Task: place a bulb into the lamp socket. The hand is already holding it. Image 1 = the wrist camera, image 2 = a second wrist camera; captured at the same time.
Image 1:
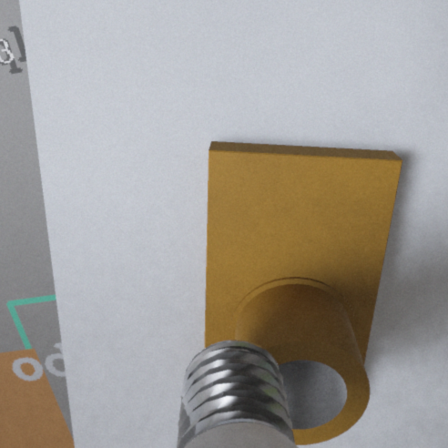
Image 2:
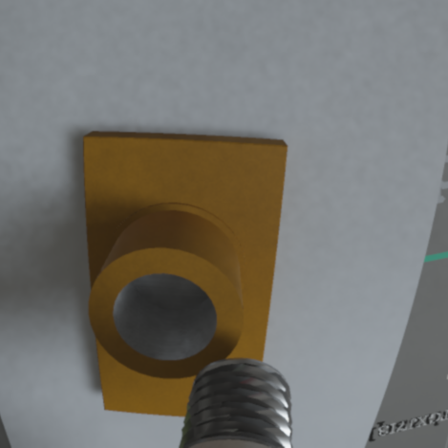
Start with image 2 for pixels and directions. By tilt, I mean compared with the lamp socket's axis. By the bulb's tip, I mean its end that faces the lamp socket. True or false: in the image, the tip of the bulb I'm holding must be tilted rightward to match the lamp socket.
False
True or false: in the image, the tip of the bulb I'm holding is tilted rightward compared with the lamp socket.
True
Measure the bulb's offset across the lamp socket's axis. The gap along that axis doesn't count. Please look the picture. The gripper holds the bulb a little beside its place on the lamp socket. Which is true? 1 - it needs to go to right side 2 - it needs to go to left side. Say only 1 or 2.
2
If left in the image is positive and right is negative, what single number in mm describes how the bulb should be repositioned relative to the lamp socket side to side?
+20.6 mm
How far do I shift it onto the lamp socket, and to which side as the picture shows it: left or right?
20.6 mm to the left
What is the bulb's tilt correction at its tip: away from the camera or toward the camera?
The tip needs 4° away from the camera.
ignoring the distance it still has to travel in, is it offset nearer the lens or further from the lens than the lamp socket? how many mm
further from the lens, 14.9 mm
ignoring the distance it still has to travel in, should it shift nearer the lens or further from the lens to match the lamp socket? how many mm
nearer the lens, 14.9 mm
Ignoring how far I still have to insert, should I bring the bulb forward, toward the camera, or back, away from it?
I should bring it forward.
